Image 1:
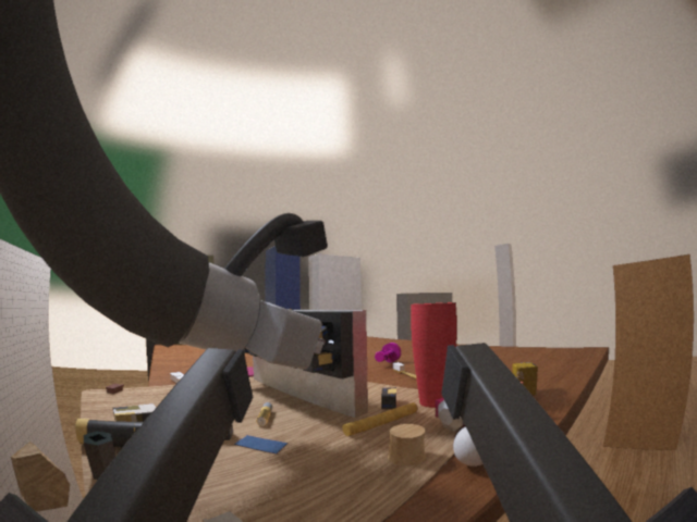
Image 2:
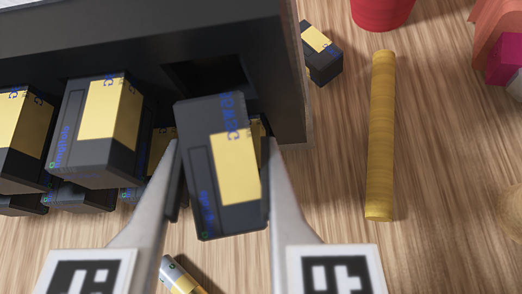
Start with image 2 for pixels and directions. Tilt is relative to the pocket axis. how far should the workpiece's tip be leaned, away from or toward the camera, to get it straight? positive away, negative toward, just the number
+20.3°
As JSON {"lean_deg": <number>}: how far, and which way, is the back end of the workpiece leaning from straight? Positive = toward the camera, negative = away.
{"lean_deg": -20.3}
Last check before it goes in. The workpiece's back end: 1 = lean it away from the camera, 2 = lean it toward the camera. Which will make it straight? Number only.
2
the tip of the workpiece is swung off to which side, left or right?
left
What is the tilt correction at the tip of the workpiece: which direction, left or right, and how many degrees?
Right, 14.2°
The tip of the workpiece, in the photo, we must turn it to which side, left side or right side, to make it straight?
right
